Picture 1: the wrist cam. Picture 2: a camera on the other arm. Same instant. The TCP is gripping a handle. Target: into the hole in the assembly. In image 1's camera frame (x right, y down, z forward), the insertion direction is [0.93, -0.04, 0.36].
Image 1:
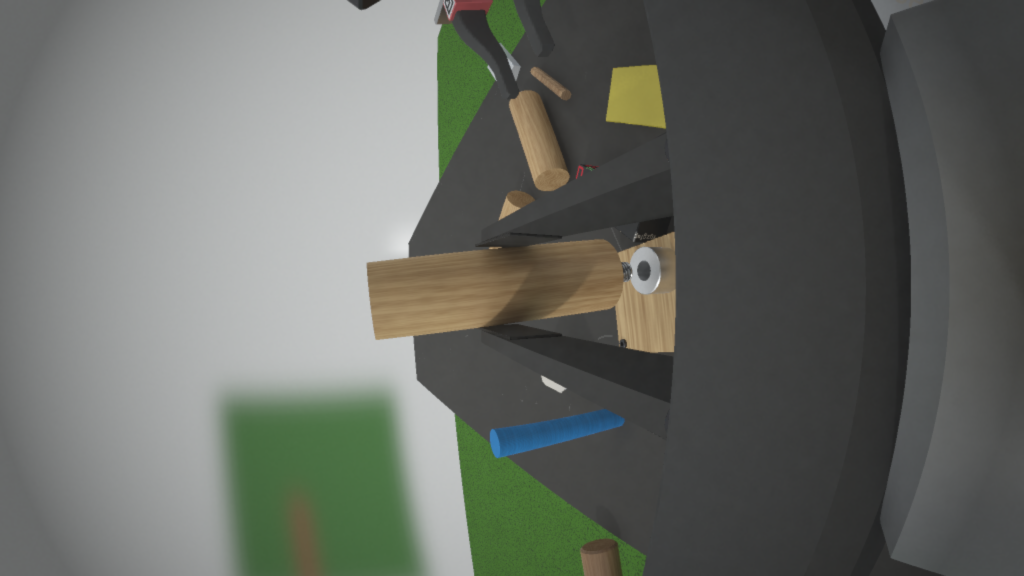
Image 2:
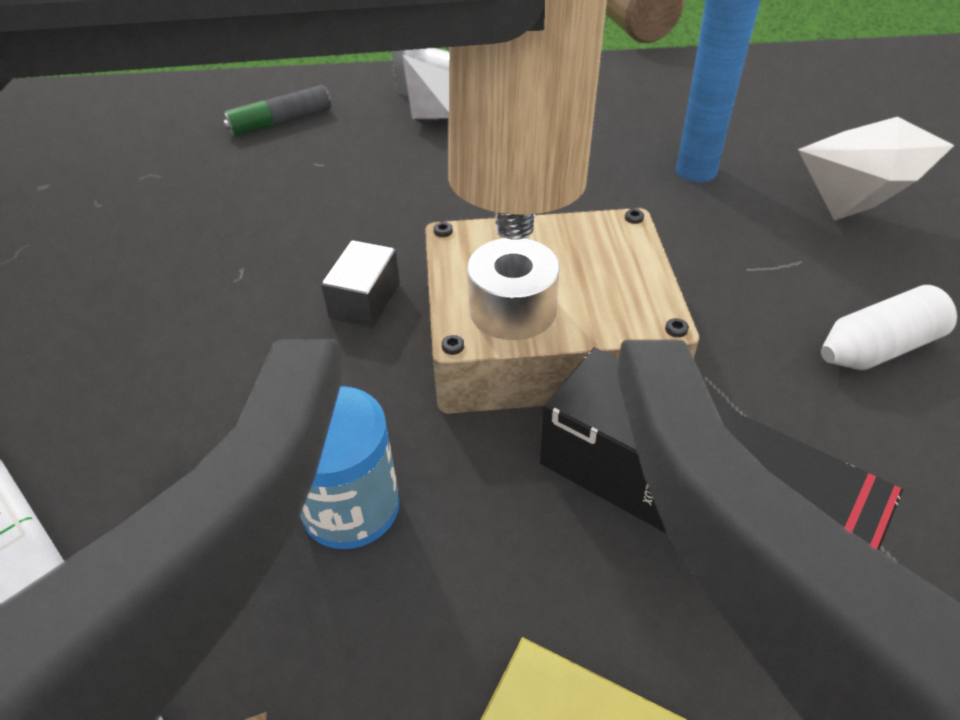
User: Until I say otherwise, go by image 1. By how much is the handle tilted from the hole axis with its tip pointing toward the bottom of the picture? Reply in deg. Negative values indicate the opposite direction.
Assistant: -4
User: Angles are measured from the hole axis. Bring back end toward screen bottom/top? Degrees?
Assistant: Toward screen top, 4°
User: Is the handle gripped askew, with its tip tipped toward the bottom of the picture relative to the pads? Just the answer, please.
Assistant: no
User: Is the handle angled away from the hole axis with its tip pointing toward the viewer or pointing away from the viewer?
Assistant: toward
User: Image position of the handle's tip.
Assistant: [626, 271]
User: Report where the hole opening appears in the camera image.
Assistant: [643, 270]
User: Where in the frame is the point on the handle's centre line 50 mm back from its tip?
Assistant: [534, 282]
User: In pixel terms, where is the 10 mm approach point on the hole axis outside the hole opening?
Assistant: [628, 271]
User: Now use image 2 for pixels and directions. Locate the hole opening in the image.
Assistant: [513, 265]
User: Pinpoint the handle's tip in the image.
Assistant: [514, 230]
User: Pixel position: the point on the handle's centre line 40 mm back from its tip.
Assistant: [523, 72]
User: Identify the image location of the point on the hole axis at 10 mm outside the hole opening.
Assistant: [513, 234]
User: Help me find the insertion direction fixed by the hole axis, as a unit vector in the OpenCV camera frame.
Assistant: [0.02, 0.69, 0.72]
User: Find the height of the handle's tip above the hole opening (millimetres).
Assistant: 11.2 mm
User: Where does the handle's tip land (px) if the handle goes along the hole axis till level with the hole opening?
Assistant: [513, 264]
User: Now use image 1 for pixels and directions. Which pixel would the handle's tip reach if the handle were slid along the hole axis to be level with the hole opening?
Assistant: [643, 271]
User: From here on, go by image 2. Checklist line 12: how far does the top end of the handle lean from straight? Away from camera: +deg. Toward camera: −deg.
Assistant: 4°
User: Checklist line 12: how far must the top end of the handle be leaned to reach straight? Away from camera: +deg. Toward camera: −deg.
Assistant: -4°
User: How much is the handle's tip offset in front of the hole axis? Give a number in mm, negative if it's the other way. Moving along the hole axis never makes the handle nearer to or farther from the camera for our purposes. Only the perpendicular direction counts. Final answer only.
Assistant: -0.2
